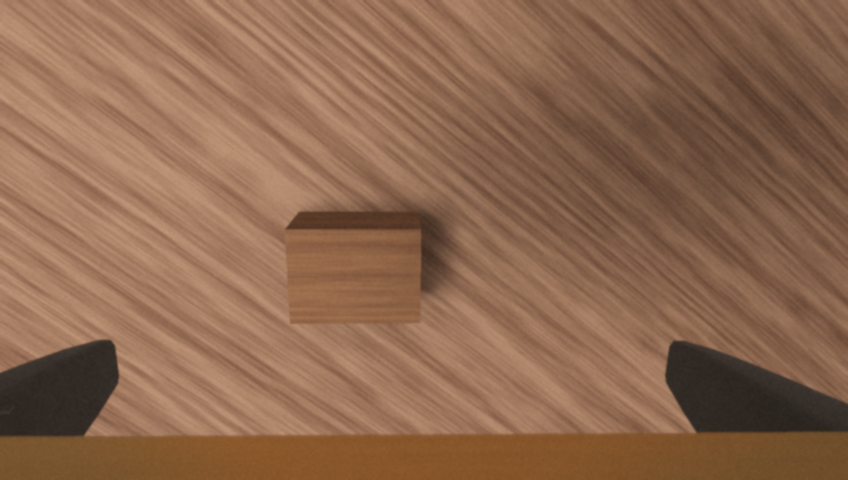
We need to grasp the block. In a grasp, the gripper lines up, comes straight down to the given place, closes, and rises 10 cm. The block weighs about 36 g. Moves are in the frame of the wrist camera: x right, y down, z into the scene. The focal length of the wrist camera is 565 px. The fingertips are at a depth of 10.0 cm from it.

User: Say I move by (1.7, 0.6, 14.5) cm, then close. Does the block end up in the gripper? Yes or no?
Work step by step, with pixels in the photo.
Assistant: Open fingertips: (339, 301) and (561, 302)
Their height above the table: 0.8 cm
Way in: a finger hits the block at (332, 315).
Answer: No
